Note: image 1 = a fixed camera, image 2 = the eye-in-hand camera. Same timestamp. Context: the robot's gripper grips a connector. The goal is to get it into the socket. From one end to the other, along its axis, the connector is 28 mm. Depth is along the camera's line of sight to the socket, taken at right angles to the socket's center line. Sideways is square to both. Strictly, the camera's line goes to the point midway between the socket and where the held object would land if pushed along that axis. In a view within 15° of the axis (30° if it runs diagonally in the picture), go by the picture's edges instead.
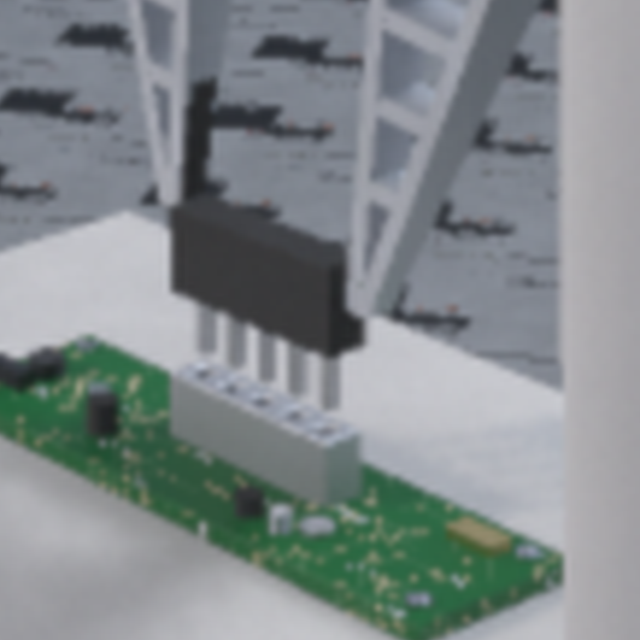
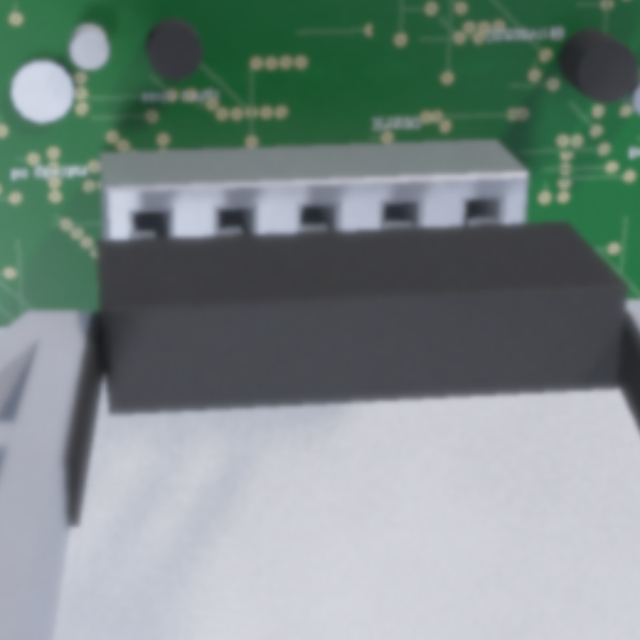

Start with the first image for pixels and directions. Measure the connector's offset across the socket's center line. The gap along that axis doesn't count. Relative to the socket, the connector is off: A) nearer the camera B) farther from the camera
A
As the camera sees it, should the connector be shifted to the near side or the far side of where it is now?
the far side
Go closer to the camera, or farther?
Farther.
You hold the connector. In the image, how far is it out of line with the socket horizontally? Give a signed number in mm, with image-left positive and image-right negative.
-1 mm
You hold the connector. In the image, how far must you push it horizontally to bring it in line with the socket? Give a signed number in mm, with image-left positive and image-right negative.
+1 mm
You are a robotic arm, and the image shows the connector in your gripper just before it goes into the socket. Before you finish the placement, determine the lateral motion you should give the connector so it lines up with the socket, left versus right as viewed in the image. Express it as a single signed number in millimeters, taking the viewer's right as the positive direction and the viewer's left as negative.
-1 mm
